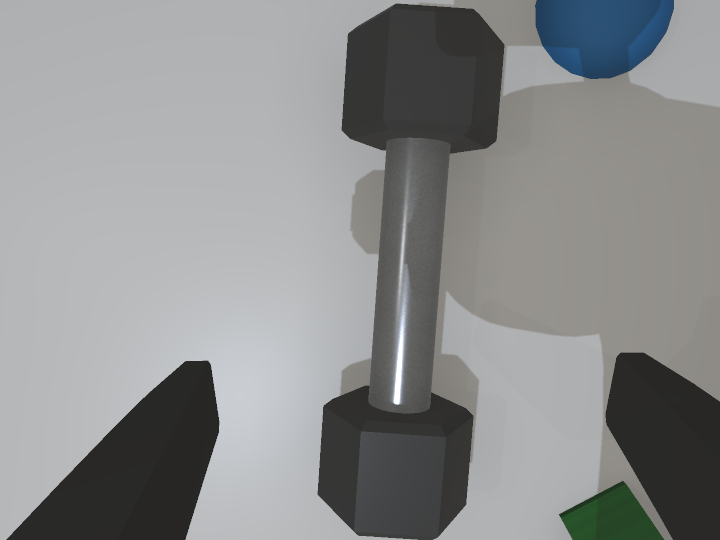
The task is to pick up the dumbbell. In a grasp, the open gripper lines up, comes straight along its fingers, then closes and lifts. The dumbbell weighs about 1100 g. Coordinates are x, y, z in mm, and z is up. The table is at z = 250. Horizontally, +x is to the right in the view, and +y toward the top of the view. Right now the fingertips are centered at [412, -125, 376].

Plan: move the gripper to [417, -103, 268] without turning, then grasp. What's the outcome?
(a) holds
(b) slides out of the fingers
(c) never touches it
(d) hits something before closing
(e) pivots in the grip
a

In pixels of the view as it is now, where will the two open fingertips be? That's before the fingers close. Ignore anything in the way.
[299, 260] and [504, 256]

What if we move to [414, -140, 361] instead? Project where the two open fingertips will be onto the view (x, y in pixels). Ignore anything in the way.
[244, 439] and [593, 433]

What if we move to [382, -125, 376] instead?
[71, 393] and [466, 386]
